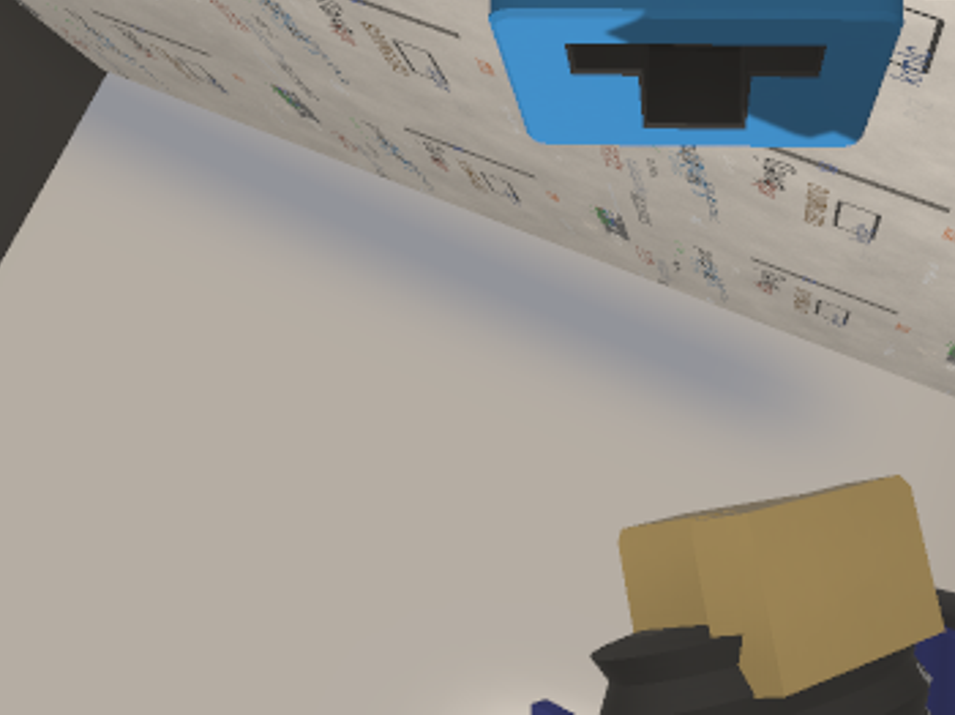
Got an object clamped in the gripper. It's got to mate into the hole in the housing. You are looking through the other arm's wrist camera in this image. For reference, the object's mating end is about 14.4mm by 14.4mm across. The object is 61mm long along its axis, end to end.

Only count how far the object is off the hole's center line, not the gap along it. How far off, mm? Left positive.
-2.6 mm

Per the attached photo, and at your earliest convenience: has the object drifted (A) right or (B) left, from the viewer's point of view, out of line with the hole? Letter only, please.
A

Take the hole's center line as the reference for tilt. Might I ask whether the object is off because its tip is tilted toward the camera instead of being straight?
Yes

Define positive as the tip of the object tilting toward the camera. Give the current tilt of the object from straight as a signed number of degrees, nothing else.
6

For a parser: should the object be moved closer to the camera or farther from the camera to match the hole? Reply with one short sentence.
It should be moved closer to the camera.

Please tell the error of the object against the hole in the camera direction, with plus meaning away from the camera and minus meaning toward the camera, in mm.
+0.9 mm

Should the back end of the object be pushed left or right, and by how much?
Left, 12°
